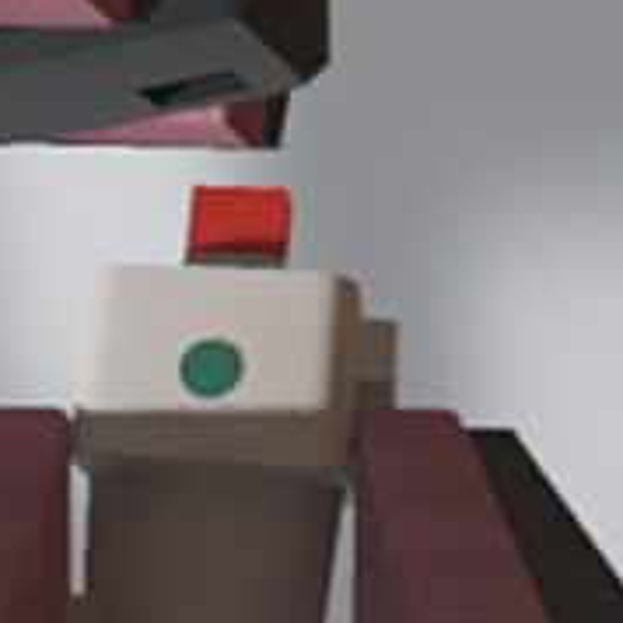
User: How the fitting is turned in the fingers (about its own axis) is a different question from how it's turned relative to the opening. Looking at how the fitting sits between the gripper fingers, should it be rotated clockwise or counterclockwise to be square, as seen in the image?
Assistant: Clockwise

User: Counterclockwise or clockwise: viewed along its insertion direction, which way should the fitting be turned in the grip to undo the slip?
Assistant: It should be turned clockwise in the grip.

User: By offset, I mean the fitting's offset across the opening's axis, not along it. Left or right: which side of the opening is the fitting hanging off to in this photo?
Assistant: right

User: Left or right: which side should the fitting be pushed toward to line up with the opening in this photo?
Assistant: left

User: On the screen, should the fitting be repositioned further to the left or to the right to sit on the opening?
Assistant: It should be repositioned further to the left.

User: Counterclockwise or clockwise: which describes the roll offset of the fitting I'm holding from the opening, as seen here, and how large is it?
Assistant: Clockwise, 18°.

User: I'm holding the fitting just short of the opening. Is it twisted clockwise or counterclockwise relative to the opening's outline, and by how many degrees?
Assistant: Clockwise, 18 degrees.

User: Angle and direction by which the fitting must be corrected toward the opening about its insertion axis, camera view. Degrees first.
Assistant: 18° counterclockwise

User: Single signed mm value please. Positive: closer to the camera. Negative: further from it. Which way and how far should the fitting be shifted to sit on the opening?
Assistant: -1.9

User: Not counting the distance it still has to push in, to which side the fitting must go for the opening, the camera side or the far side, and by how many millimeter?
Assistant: To the far side, 1.9 mm.

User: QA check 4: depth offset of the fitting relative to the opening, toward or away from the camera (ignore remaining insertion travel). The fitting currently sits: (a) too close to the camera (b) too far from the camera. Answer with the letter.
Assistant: a

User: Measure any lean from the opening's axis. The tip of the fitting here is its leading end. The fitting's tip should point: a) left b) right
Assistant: a
